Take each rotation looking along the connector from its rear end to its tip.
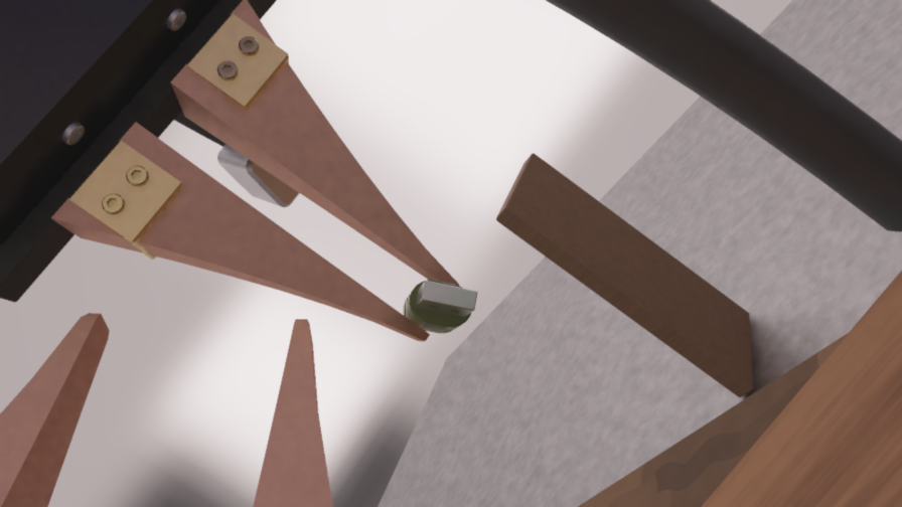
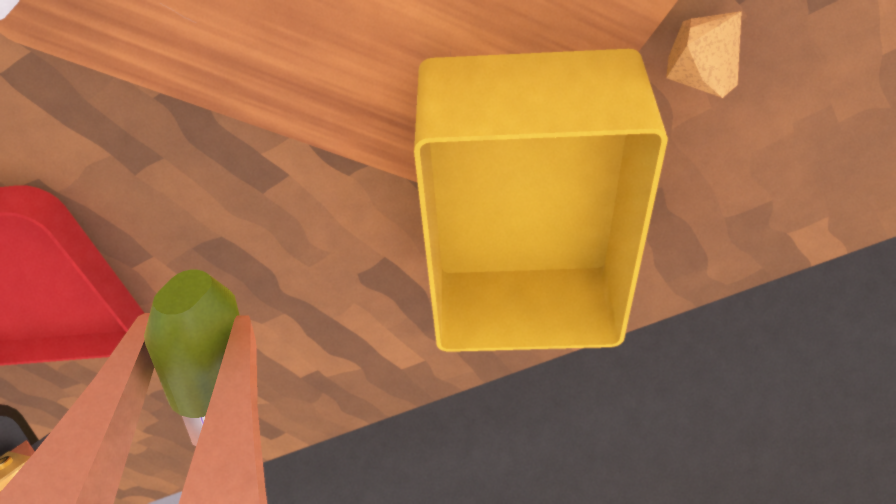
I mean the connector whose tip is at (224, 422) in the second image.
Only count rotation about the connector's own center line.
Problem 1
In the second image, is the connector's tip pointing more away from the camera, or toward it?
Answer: away
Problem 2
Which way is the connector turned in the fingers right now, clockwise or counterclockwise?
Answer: clockwise
